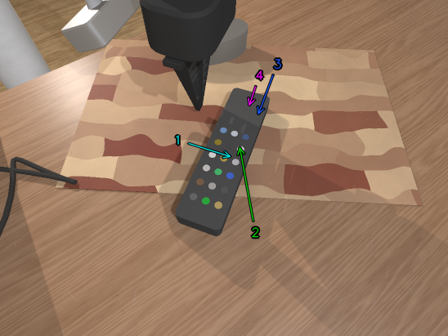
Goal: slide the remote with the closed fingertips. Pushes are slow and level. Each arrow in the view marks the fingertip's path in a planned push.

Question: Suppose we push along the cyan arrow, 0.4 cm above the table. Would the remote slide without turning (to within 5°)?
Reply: Yes

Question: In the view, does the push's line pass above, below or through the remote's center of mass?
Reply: Through it

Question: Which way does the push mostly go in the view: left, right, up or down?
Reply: right

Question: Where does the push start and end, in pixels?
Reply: From [188, 143] to [230, 156]
